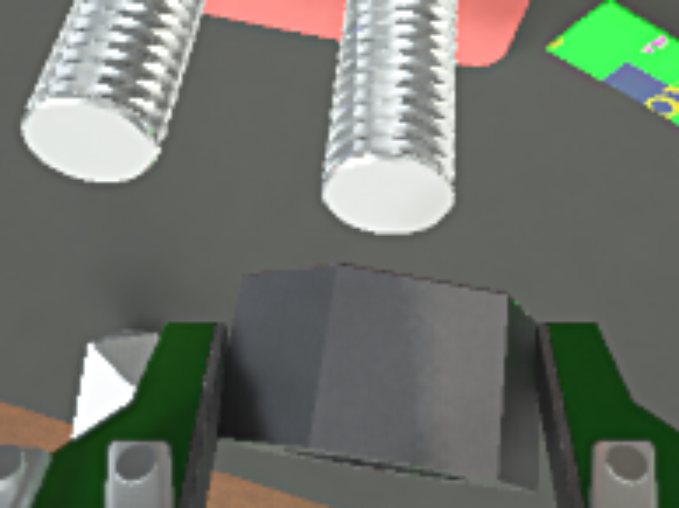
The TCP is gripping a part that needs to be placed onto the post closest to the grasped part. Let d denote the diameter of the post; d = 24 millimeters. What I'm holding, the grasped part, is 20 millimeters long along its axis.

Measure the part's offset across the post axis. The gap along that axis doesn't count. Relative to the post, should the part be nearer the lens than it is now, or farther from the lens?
Farther
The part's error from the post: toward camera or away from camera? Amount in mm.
Toward camera, 13 mm.
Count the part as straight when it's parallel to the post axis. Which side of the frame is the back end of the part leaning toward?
Left
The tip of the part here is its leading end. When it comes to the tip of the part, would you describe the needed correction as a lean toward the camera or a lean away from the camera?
Away
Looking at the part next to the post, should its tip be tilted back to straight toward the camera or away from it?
Its tip should be tilted back away from the camera.
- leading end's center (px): (395, 301)
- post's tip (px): (387, 199)
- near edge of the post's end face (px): (389, 161)
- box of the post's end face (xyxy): [325, 161, 449, 233]
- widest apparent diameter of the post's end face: 125 px
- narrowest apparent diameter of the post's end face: 71 px
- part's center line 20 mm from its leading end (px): (376, 462)
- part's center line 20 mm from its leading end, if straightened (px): (386, 452)
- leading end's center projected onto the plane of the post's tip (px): (404, 154)
